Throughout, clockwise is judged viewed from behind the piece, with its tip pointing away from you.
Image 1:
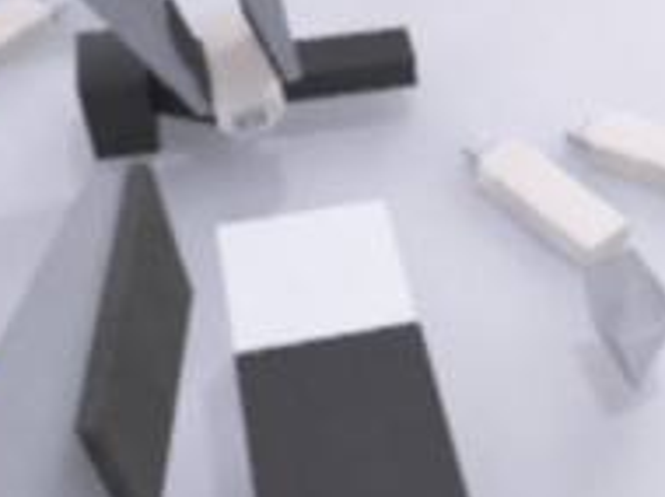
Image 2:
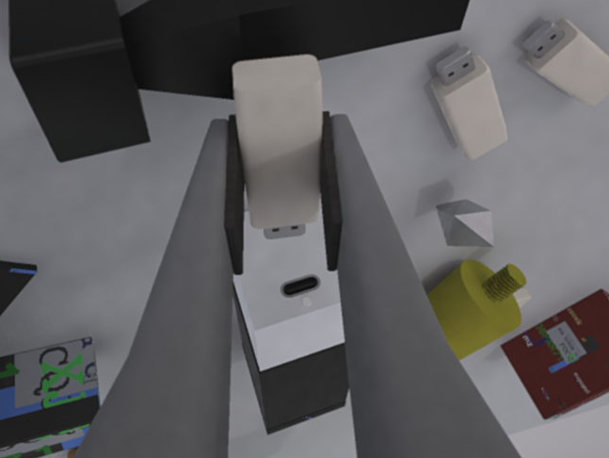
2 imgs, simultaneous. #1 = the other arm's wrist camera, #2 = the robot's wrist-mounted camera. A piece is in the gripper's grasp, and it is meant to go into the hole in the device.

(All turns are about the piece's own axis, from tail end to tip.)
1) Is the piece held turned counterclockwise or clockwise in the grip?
counterclockwise

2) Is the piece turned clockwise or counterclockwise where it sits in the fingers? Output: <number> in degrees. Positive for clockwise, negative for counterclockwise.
-5
